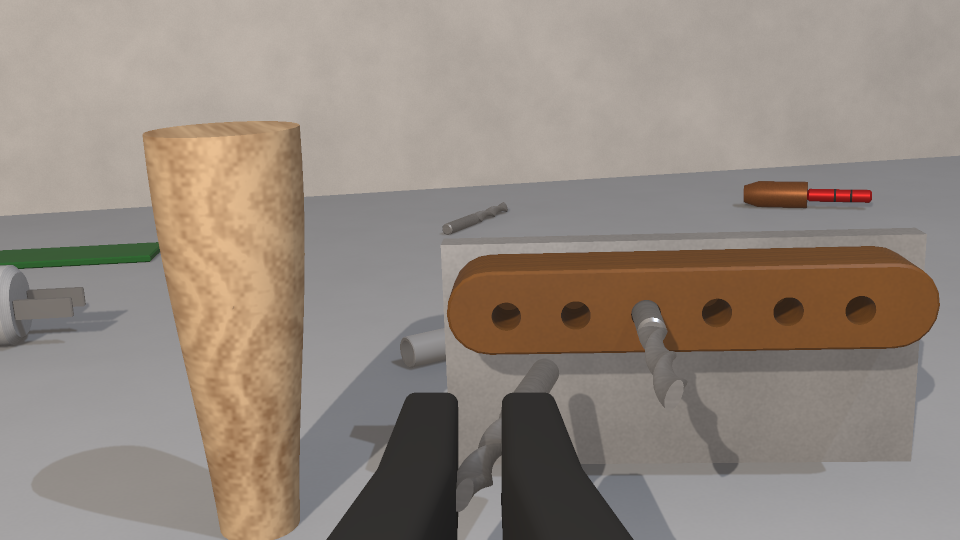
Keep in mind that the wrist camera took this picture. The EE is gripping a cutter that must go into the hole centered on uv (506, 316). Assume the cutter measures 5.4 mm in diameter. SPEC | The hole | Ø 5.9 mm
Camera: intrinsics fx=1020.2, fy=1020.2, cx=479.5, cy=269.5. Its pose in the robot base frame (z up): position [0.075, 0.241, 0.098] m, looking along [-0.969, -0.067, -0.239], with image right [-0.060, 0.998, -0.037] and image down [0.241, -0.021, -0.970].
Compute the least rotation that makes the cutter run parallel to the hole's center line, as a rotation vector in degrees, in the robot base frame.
[0, 3, 11]
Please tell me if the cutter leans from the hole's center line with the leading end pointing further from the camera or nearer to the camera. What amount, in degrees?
2° further
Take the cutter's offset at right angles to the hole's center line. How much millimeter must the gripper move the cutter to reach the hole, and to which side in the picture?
8.4 mm to the left
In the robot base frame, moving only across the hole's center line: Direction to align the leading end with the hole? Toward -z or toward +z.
+z
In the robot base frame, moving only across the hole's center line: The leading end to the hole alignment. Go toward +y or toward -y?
-y
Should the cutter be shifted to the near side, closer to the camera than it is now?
Yes
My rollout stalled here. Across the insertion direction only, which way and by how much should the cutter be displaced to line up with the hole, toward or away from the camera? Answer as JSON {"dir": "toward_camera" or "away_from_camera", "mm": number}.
{"dir": "toward_camera", "mm": 7.6}
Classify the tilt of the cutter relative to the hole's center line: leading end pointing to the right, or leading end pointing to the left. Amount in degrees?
11° right
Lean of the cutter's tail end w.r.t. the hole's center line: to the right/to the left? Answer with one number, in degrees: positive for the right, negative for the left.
-11
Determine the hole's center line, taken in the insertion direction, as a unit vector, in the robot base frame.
[-1.00, 0.00, 0.00]
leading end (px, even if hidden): (545, 371)
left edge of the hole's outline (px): (491, 315)
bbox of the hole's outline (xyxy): [491, 302, 520, 330]
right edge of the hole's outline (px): (520, 317)
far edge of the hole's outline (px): (505, 330)
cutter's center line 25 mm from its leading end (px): (517, 413)
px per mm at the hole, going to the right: 5.0
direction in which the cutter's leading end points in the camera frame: [0.25, -0.19, 0.95]
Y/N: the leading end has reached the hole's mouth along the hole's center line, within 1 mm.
no
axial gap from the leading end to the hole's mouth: 9.6 mm
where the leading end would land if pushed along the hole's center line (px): (545, 355)
